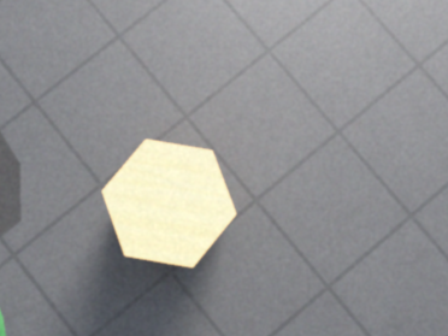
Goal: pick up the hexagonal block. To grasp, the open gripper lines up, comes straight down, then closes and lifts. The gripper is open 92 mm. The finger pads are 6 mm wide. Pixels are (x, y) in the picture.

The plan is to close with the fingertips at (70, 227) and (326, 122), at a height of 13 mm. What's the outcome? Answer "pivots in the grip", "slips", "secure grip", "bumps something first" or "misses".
secure grip
